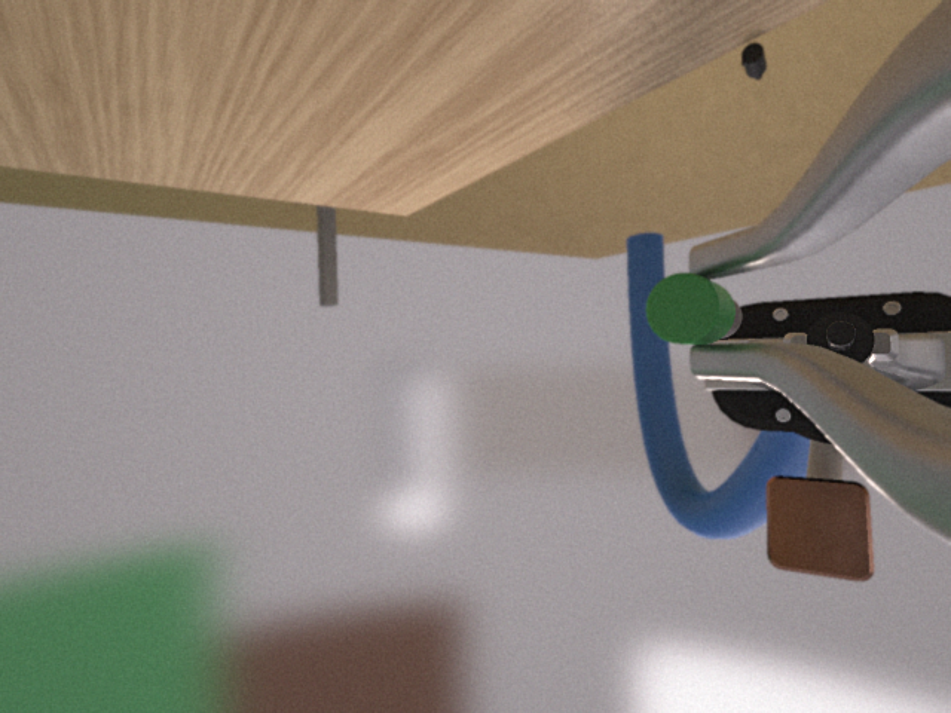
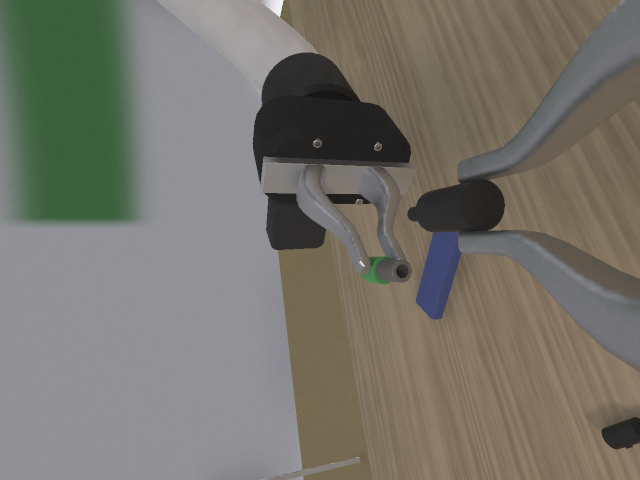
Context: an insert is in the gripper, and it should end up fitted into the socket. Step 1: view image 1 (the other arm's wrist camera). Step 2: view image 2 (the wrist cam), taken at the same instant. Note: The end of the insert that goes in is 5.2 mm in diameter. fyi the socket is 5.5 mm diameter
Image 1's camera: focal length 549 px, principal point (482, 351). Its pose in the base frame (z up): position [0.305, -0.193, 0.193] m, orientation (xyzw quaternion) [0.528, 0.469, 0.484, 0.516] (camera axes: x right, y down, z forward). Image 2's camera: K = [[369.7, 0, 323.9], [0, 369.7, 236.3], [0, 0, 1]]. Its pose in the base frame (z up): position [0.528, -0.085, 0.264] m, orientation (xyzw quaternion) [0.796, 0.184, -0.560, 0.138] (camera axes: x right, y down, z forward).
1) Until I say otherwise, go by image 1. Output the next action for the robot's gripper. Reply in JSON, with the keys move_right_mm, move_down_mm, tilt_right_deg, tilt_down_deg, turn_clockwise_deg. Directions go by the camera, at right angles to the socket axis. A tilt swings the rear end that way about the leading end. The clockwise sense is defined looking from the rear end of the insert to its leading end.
{"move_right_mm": -20.5, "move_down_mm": -3.3, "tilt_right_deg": 3, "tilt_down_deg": -5, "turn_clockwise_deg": 0}
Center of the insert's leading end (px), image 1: (840, 333)
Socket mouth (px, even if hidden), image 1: (719, 317)
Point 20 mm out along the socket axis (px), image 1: (738, 321)
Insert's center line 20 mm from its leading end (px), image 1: (839, 343)
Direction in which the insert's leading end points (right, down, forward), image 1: [-0.53, -0.09, -0.84]
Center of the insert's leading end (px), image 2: (413, 214)
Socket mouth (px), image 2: (402, 271)
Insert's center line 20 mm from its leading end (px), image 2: (445, 210)
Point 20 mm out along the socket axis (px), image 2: (432, 272)
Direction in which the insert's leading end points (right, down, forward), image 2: [-0.23, 0.00, 0.97]
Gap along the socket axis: 16 mm
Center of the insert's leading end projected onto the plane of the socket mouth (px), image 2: (391, 219)
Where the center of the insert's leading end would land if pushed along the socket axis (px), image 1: (836, 330)

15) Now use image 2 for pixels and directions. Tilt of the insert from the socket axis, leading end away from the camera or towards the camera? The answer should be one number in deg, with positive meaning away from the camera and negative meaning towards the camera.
5

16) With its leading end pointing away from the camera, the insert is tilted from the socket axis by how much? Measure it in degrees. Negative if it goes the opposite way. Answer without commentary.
5
